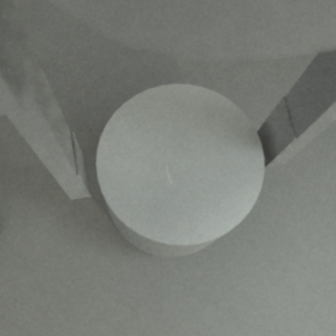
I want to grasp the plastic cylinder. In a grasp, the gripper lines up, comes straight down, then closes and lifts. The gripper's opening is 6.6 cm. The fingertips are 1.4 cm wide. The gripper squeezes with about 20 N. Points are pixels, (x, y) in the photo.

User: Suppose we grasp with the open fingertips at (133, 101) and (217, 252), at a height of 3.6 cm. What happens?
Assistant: It's held firmly, and lifts cleanly.
